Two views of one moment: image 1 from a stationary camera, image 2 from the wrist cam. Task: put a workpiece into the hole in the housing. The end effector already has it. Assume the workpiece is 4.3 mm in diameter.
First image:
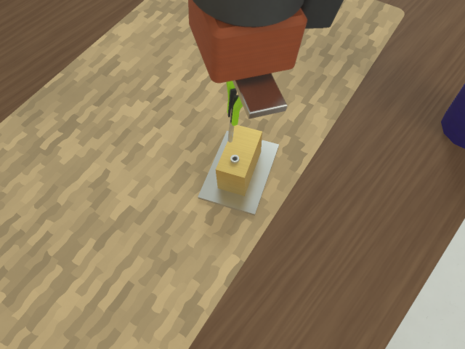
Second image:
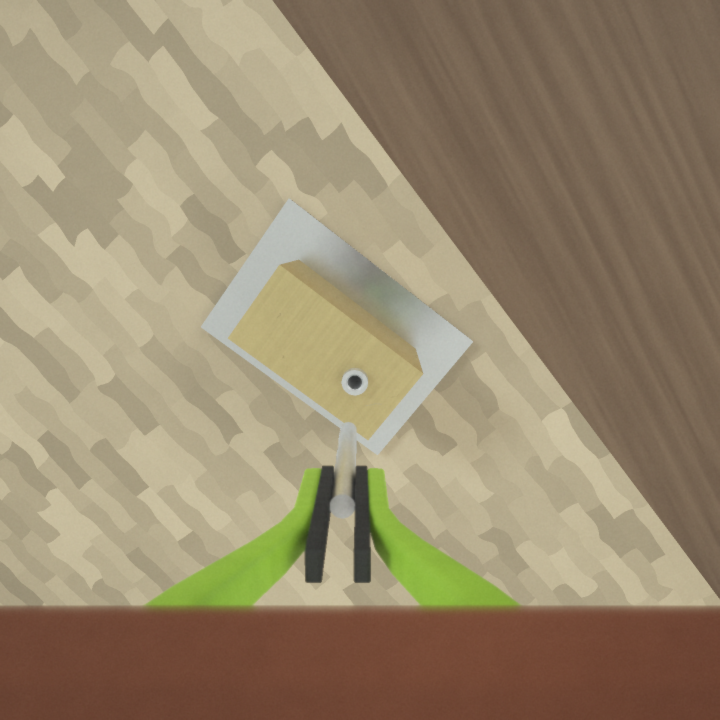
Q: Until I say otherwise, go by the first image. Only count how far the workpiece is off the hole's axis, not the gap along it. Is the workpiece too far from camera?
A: No
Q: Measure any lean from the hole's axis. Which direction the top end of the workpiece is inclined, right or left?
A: It is inclined to the right.
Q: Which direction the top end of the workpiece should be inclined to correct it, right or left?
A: It should be inclined to the left.
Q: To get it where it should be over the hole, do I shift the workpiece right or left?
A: right
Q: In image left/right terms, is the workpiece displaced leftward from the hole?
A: Yes
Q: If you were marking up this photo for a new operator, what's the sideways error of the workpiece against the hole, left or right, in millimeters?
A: Left, 4 mm
